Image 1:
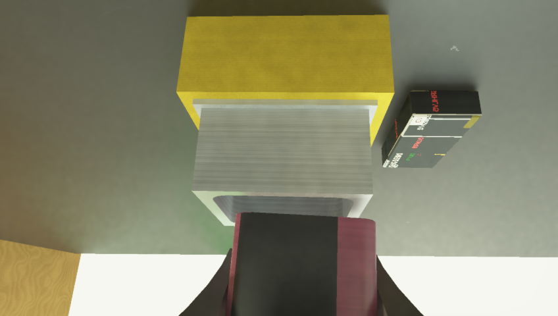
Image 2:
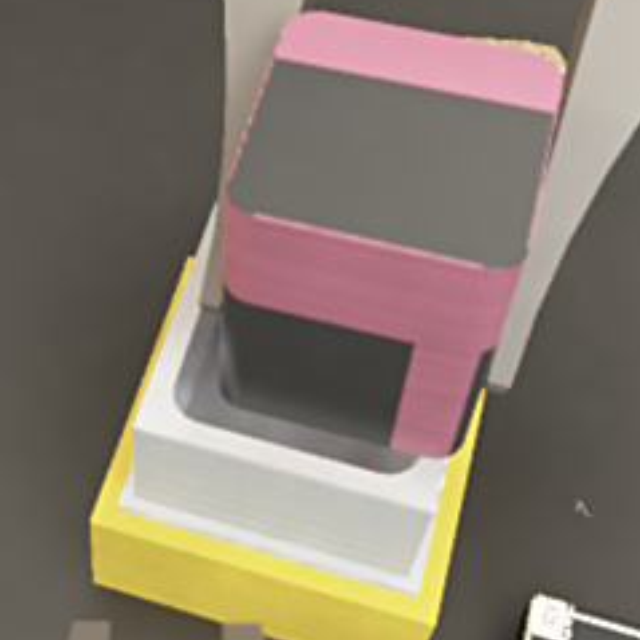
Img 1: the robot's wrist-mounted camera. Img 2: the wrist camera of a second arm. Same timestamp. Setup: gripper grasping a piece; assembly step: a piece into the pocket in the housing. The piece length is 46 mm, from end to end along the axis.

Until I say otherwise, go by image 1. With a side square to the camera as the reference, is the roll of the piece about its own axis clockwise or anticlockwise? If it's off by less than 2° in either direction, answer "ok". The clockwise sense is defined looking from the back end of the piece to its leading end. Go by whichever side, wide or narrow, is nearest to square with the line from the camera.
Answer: ok

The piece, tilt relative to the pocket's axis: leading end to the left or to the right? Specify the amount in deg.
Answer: Right, 2°

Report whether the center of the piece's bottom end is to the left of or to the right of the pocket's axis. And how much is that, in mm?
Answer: Right, 6.1 mm

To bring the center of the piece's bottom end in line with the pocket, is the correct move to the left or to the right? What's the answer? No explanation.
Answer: Left

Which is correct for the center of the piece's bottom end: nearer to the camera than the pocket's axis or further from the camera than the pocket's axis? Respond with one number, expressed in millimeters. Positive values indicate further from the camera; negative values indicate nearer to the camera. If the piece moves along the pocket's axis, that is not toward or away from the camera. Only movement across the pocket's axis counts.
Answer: -1.0

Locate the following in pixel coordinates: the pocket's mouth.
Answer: (284, 213)

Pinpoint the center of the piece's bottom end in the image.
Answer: (304, 228)

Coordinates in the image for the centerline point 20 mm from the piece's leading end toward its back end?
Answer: (301, 299)

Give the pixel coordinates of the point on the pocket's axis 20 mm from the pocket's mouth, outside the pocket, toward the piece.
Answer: (282, 281)

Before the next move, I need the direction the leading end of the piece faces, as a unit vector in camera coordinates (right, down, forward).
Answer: [0.07, -0.93, 0.35]

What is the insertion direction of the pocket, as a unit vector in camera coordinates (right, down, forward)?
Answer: [0.04, -0.94, 0.35]

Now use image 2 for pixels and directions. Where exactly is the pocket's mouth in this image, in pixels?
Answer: (317, 344)

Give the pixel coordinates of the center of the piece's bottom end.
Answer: (360, 333)

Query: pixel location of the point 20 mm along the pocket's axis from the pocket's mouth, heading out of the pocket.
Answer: (331, 269)

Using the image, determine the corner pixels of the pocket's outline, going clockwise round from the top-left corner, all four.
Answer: (231, 222), (462, 280), (414, 483), (163, 413)

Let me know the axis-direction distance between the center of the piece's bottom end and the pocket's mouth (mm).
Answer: 4.7 mm

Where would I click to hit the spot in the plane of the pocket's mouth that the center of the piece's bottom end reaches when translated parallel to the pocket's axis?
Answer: (356, 350)

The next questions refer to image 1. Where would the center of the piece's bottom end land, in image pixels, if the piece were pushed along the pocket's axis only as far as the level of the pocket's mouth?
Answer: (304, 212)
